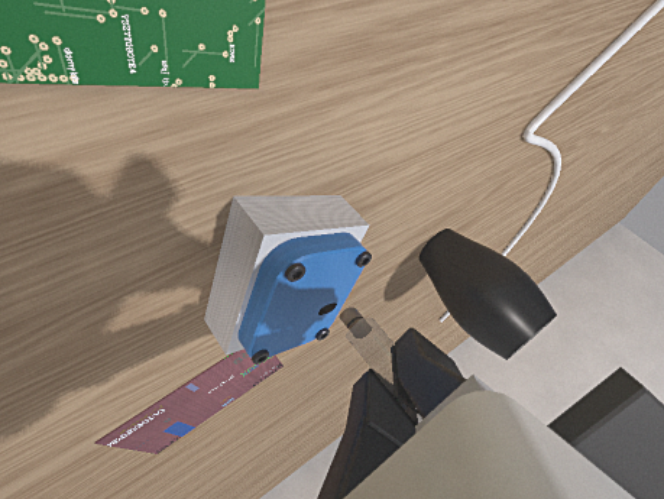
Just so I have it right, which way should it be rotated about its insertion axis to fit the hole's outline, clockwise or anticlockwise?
Anticlockwise
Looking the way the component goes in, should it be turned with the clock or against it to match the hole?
Against it
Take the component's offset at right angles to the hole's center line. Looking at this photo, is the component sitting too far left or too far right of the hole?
It's sitting too far right.
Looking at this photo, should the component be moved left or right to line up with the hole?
It should be moved left.
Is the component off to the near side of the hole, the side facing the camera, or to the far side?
near
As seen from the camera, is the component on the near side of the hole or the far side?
near
